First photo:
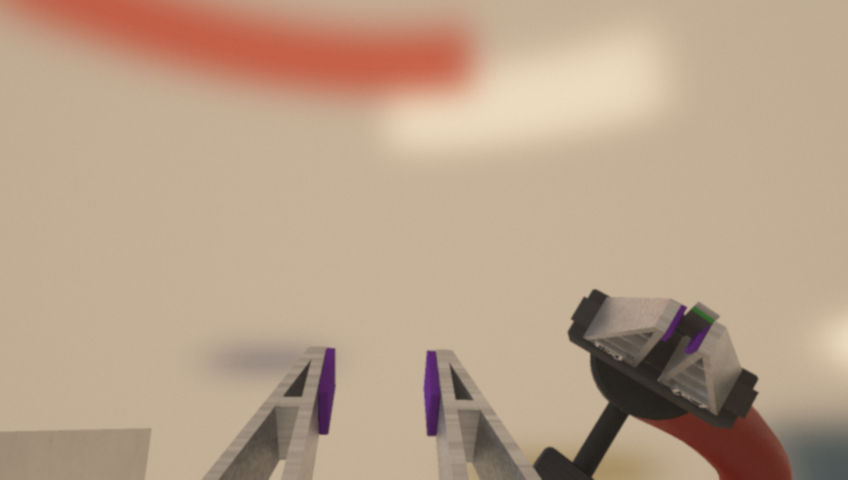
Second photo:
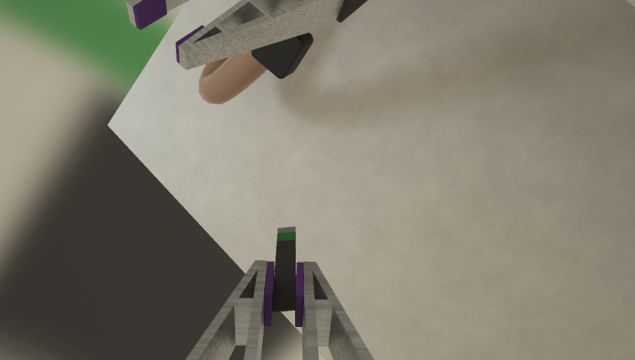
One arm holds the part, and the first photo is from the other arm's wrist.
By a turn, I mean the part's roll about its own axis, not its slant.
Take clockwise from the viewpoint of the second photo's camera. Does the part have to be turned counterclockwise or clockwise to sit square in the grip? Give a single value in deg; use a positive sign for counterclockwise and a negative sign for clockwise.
-9
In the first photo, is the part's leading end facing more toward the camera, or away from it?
Toward
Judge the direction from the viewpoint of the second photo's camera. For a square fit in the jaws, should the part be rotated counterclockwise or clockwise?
Clockwise
